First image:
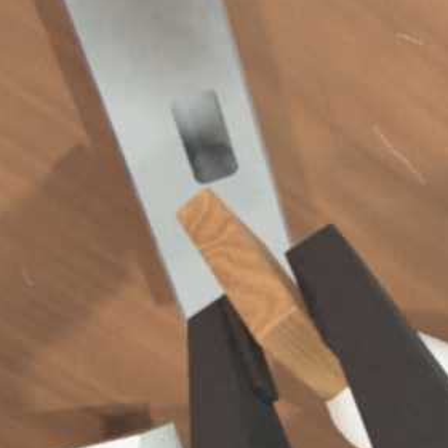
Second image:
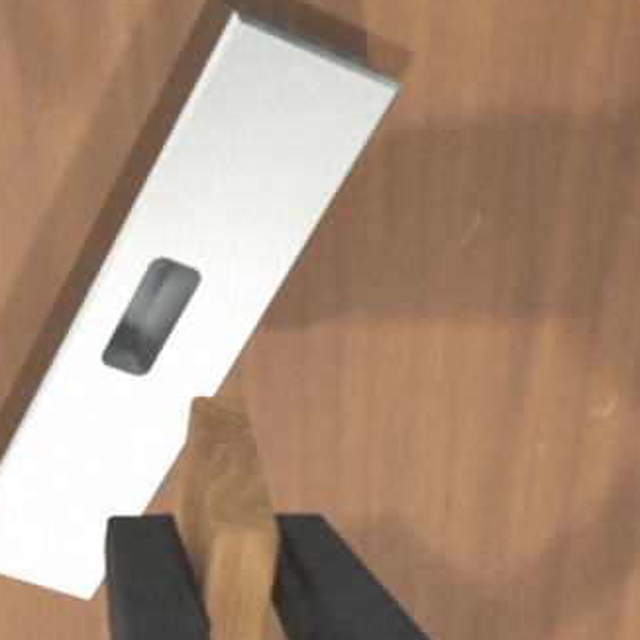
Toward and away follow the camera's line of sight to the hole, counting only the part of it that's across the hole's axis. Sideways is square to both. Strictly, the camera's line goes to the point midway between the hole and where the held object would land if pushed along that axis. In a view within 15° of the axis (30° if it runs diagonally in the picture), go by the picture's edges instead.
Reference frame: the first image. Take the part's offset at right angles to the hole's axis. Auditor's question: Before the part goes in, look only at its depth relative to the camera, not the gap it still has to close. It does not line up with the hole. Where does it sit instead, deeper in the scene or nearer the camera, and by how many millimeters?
Nearer the camera, 2.4 mm
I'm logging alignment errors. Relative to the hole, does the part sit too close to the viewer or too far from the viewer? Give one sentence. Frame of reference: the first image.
It sits too close to the viewer.
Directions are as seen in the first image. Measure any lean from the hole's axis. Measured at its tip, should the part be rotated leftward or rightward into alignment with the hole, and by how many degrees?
Rightward, 10°
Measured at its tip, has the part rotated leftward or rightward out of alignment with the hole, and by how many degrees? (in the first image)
Leftward, 10°
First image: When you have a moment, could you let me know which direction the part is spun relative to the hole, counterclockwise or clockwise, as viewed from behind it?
Counterclockwise
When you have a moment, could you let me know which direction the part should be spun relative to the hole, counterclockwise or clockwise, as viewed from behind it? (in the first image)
Clockwise
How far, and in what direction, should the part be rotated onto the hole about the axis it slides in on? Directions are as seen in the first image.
21 degrees clockwise
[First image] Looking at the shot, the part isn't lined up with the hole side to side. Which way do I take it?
Right
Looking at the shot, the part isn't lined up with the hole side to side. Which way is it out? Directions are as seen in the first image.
Left
